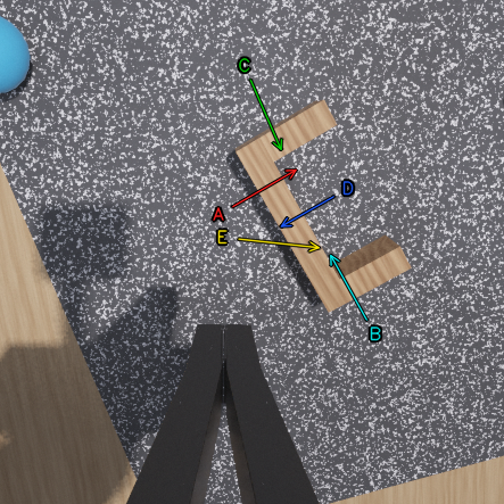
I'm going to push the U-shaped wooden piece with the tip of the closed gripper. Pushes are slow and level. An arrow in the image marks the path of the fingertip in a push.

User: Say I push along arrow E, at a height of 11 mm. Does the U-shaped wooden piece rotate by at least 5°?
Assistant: Yes.
